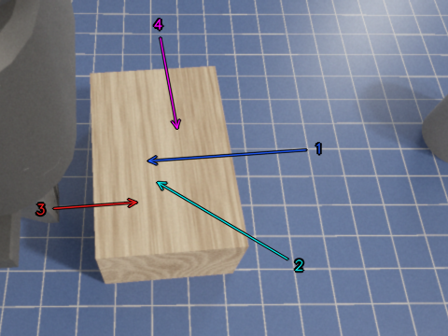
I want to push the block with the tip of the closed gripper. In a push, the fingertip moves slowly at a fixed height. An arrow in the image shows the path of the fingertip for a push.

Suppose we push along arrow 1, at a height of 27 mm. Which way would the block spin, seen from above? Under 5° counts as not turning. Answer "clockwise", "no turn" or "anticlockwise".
no turn
